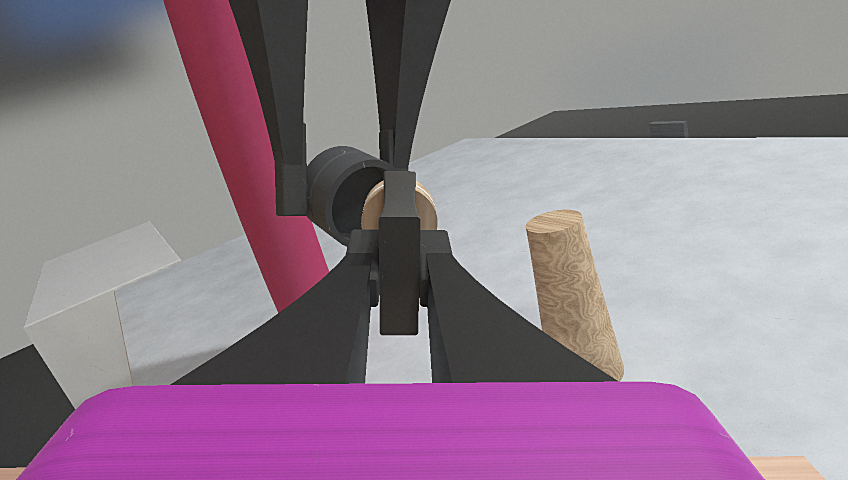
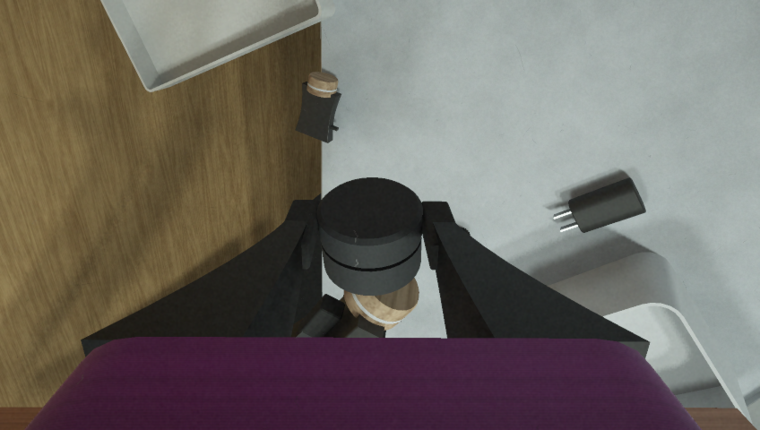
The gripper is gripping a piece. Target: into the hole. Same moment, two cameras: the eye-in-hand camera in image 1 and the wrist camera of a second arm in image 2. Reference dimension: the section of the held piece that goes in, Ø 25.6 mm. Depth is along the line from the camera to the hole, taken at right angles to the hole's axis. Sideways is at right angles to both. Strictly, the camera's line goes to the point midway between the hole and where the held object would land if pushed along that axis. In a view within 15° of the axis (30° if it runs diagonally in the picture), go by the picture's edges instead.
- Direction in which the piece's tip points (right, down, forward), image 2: [0.52, -0.62, -0.59]
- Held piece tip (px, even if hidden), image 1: (399, 210)
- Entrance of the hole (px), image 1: (368, 205)
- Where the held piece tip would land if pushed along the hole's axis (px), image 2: (391, 260)
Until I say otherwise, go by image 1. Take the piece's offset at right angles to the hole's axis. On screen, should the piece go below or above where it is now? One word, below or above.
below
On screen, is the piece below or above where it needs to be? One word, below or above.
above
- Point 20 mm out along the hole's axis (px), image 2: (374, 295)
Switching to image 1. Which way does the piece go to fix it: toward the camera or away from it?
Toward the camera, 5.4 mm.
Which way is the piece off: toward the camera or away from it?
Away from the camera, 5.4 mm.
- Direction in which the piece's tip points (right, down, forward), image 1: [-0.04, -0.38, 0.92]
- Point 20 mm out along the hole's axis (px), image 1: (397, 223)
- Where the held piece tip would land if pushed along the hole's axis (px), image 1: (383, 201)
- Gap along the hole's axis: 10.8 mm
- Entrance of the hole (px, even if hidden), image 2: (372, 258)
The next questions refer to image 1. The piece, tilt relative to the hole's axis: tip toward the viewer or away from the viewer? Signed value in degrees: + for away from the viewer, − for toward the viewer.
29
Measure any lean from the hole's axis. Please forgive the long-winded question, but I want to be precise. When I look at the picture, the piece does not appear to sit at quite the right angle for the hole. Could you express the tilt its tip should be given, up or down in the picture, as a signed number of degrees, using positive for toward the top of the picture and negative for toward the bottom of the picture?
-17°
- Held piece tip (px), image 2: (391, 281)
